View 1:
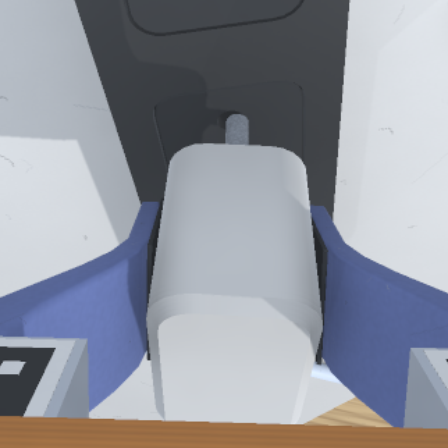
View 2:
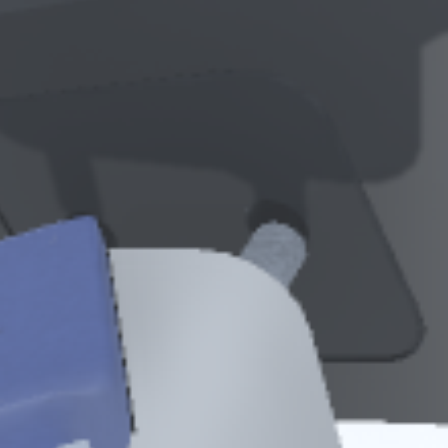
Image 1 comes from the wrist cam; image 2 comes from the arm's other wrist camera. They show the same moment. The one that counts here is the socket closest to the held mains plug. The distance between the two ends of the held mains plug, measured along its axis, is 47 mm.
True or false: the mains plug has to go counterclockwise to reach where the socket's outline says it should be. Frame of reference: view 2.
True.
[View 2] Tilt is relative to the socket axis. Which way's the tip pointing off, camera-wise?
Away from the camera.
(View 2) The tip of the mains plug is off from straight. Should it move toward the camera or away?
toward
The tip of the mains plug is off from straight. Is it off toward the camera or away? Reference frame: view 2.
away
